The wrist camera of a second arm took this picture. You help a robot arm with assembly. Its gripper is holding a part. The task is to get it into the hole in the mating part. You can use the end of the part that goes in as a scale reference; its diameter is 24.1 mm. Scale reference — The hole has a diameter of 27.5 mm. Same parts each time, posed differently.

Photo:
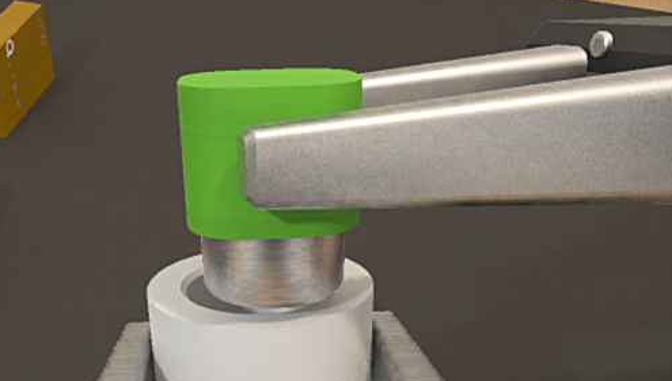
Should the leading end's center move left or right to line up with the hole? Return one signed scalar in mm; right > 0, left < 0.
-2
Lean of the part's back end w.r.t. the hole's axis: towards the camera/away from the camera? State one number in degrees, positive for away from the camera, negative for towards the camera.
0
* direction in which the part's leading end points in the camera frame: [0.03, 0.92, 0.40]

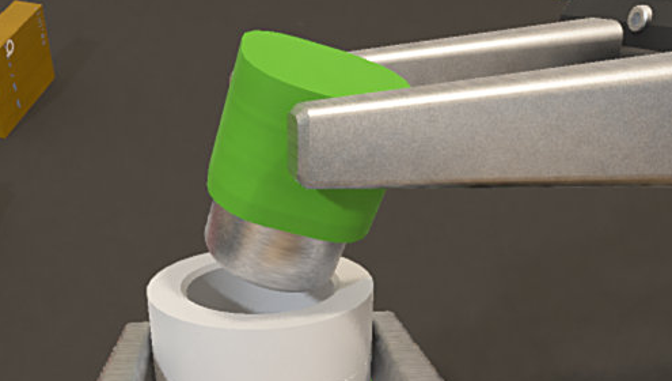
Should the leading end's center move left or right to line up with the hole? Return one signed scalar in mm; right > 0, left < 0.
-2
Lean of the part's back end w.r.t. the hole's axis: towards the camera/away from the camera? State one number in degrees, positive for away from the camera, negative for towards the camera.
-12
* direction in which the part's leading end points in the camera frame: [-0.28, 0.78, 0.56]

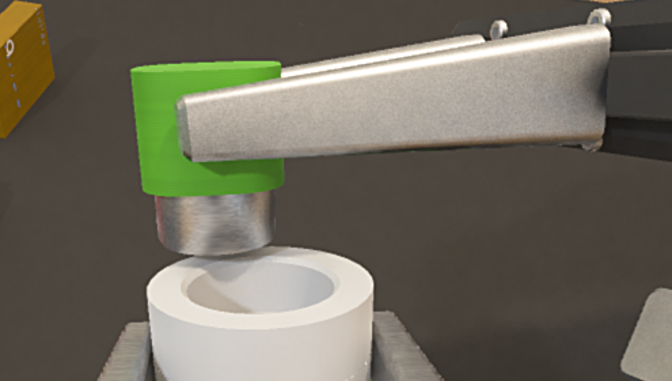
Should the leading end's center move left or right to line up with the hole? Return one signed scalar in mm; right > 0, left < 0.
8
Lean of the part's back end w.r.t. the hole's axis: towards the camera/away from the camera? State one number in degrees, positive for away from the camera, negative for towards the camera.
2
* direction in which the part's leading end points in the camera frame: [0.03, 0.93, 0.38]

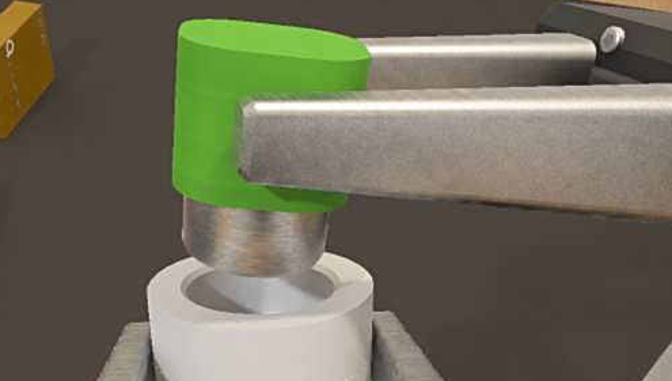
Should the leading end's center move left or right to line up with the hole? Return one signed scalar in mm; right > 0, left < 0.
1
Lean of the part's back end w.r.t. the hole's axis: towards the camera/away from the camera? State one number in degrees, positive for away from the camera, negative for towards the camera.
-7
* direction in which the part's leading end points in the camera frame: [-0.11, 0.86, 0.50]
